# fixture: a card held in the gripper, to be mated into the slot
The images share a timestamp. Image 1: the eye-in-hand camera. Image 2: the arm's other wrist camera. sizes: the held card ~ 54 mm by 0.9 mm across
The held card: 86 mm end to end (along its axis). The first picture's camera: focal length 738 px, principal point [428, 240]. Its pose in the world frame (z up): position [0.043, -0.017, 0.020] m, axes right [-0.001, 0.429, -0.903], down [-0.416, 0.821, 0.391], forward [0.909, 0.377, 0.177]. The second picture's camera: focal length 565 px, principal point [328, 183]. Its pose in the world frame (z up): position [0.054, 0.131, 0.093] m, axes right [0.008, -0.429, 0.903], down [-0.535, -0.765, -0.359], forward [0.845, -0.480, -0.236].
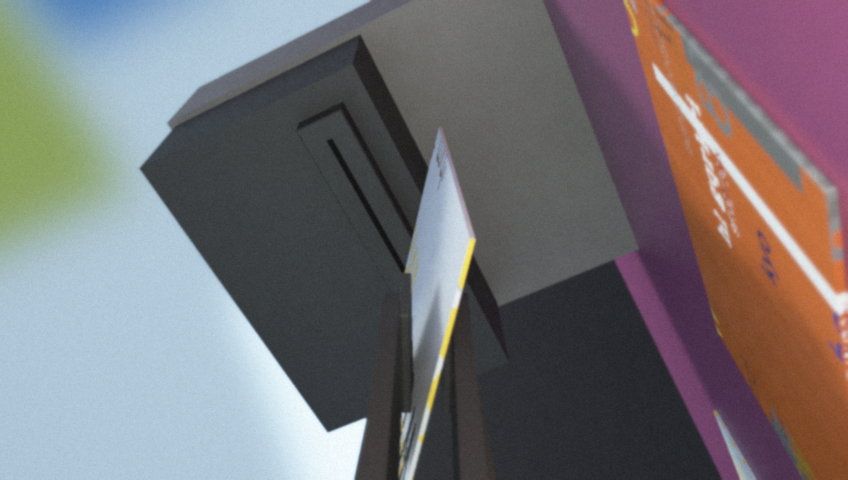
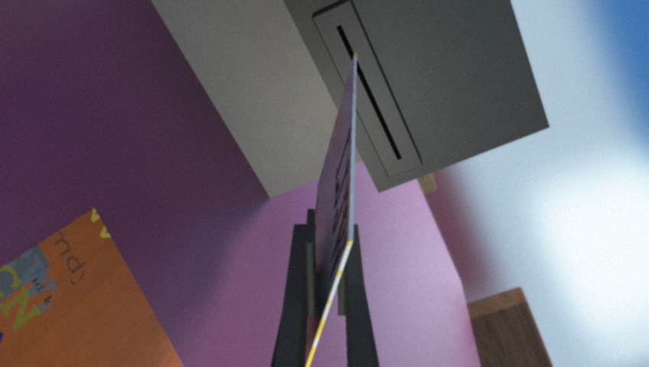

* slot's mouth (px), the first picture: [375, 220]
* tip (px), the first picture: [417, 223]
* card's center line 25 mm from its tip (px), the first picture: [420, 256]
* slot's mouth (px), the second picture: [370, 96]
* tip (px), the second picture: [335, 124]
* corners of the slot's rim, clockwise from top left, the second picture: [336, 28], [341, 26], [401, 157], [397, 158]
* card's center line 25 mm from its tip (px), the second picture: [332, 167]
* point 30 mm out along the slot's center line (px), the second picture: [374, 131]
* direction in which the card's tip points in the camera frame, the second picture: [0.05, -0.60, 0.80]
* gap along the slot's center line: 13 mm
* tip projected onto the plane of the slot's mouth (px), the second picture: [336, 110]
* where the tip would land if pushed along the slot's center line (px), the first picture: [417, 202]
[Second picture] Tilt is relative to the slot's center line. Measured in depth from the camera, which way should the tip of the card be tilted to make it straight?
Away from the camera
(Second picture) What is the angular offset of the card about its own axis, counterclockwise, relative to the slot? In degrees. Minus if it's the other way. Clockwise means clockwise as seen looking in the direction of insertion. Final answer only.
-38
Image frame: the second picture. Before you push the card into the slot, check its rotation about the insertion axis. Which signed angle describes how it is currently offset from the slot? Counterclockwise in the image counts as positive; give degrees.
-38°
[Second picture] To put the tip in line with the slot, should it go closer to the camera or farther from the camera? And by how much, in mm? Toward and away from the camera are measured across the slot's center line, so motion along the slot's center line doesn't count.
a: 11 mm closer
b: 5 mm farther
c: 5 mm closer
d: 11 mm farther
c
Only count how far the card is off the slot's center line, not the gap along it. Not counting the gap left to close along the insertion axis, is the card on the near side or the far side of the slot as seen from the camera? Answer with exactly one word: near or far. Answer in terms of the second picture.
far
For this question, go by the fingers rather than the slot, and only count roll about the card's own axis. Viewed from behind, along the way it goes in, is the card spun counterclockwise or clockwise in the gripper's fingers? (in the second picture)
clockwise
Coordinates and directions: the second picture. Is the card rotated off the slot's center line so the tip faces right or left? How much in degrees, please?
1 deg right
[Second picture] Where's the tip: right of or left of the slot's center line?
left
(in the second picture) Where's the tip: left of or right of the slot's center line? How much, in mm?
12 mm left
